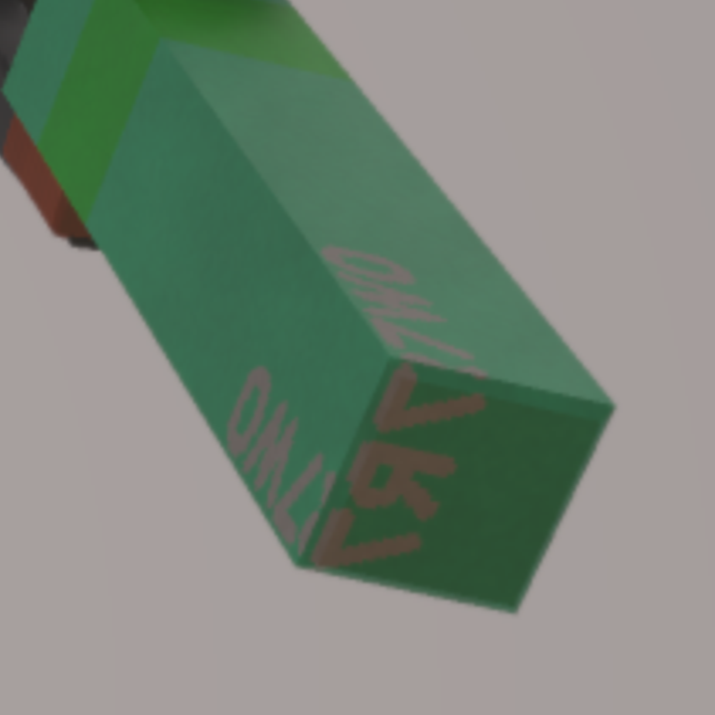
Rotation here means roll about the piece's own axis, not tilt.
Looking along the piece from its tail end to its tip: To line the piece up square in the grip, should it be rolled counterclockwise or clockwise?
clockwise
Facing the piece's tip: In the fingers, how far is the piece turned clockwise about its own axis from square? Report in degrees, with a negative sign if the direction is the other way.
4.1
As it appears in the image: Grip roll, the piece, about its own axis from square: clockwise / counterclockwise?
clockwise
